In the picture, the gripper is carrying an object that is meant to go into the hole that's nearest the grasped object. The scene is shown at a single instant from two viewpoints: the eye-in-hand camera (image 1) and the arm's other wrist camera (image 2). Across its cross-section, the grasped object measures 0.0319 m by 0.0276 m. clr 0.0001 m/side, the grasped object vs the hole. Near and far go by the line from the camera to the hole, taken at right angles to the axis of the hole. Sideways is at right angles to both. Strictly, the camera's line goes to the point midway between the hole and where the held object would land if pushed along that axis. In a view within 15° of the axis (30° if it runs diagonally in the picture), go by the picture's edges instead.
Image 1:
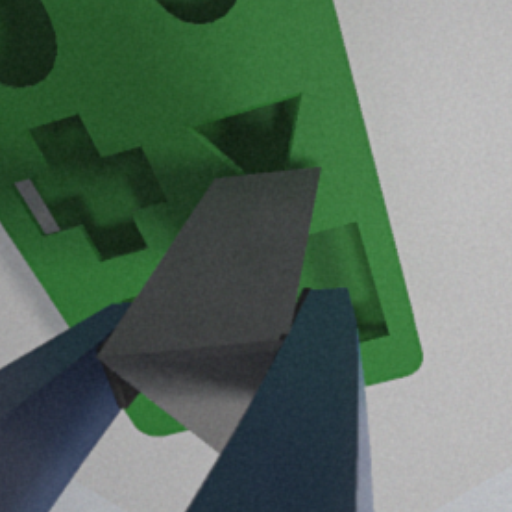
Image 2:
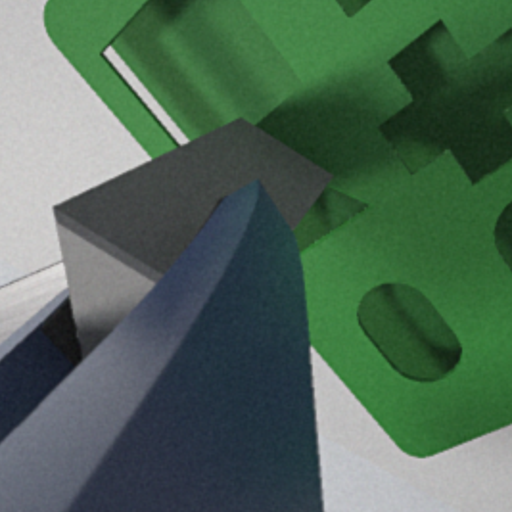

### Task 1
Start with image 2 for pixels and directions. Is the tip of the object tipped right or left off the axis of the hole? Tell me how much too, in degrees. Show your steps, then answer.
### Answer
Tip at [274, 171]
50 mm back along its center line: [212, 225]
If it were straight, that would be at [209, 236]
The difference has a component of 4.1 px right
At about 4.18 px/mm, that's 4.1 / 4.18 = 1.0 mm
Its back end leans asin(1.0 / 50) = 1° that way, so its tip points left
Answer: 1 degree left
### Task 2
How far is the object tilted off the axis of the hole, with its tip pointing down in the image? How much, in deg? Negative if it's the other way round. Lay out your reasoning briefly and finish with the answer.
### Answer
Tip at [274, 171]
50 mm back along its center line: [212, 225]
If it were straight, that would be at [209, 236]
The difference has a component of 11.6 px up in the image
At about 4.12 px/mm, that's 11.6 / 4.12 = 2.8 mm
Its back end leans asin(2.8 / 50) = 3° that way, so its tip points down in the image
Answer: 3
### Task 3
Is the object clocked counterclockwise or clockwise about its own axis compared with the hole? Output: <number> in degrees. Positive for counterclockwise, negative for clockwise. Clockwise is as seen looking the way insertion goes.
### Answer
-9
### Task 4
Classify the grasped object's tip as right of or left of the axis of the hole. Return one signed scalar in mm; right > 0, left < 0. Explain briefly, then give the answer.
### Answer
Tip at [274, 171], hole at [311, 210]
Gap along the axis ≈ 2.8 mm
Pushed straight in, it lands at [277, 168]
Its miss has a component of 33.3 px left
Scale that way ≈ 3.13 px/mm
Offset = 33.3 / 3.13 = 10.6 mm
Answer: -10.6
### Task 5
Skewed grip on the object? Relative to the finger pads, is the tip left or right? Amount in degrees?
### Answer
5 degrees right
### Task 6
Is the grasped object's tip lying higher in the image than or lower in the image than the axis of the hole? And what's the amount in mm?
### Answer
12.7 mm higher
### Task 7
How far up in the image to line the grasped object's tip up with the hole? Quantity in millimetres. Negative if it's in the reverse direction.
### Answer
-12.7
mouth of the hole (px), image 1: [255, 145]
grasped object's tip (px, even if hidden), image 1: [275, 201]
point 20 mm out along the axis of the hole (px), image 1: [246, 163]
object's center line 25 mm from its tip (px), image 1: [263, 235]
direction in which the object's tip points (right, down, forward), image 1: [-0.02, -0.57, 0.82]
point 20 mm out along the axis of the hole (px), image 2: [294, 235]
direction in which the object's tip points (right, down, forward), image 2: [0.21, -0.40, 0.89]
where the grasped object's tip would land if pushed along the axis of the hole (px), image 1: [275, 198]
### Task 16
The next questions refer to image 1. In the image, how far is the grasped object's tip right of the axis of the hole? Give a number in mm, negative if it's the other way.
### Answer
10.9
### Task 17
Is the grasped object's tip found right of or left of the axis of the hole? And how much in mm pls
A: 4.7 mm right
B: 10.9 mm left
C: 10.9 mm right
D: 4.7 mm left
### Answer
C
